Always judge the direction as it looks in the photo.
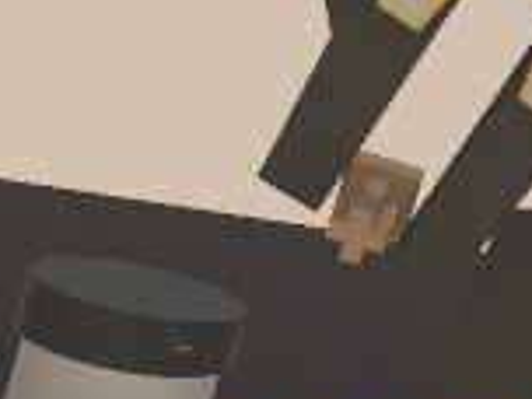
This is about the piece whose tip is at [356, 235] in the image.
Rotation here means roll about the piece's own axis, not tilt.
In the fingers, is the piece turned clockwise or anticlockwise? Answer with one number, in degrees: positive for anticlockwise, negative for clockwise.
+16.3
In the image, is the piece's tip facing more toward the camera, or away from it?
Toward
